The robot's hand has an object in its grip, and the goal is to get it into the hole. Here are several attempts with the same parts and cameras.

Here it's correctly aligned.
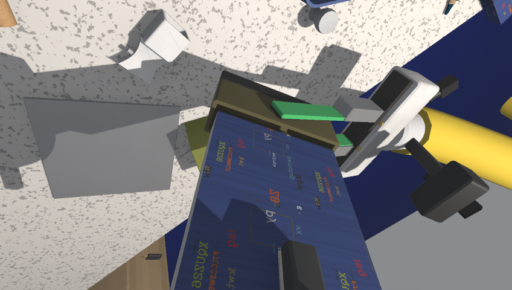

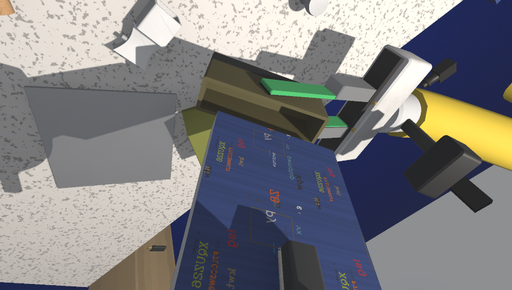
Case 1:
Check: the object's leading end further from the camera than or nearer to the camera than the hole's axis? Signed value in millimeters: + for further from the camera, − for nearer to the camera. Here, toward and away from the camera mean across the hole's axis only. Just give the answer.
+11.3
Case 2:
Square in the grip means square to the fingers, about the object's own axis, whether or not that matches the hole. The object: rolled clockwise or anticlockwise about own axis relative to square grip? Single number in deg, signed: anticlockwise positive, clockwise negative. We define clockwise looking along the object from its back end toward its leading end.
0

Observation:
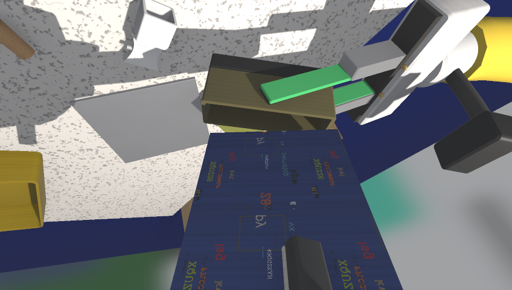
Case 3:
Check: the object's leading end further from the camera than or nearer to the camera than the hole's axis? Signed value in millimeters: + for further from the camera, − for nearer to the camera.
+0.8
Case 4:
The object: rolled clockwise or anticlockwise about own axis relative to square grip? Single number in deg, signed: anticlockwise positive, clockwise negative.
+25

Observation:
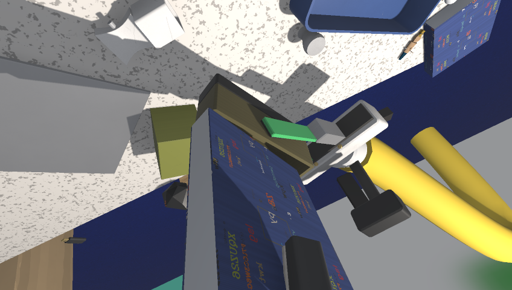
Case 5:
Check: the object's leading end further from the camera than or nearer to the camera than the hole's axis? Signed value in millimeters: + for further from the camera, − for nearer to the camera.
-5.6
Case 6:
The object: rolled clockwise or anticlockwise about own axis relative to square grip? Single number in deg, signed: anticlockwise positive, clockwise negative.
-23

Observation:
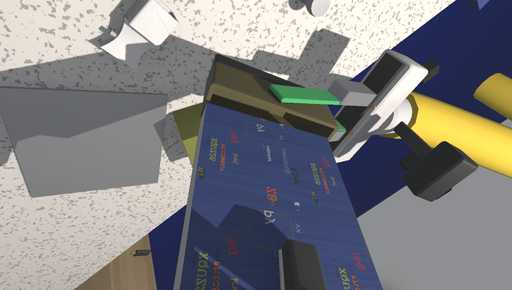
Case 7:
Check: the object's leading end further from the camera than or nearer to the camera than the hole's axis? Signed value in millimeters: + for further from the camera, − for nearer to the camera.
+1.1
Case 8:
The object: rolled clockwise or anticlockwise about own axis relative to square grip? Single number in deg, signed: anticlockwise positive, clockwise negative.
0

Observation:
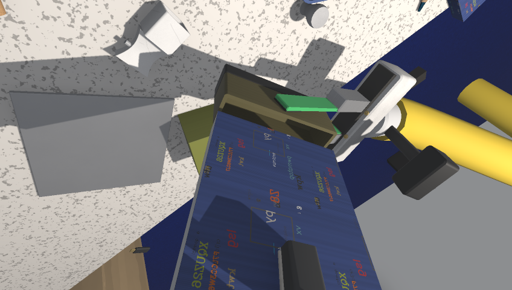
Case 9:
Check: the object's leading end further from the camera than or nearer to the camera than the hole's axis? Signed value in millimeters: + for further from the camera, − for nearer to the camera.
-3.9
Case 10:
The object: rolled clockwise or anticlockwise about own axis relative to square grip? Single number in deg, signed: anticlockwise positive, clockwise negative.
0

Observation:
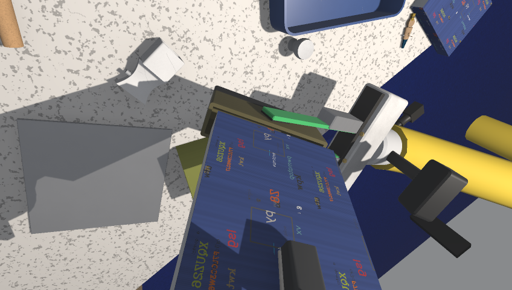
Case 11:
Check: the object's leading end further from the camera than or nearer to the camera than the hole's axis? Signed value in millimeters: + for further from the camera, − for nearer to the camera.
-4.2
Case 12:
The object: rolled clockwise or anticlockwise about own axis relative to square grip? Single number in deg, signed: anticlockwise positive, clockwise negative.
0

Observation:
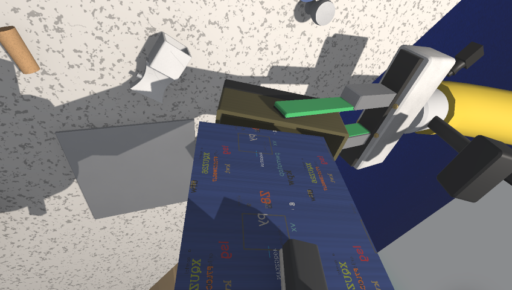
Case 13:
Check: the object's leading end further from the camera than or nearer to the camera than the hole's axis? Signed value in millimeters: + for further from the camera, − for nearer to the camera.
-4.0
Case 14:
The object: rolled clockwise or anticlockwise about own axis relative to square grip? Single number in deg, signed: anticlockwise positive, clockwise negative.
+10
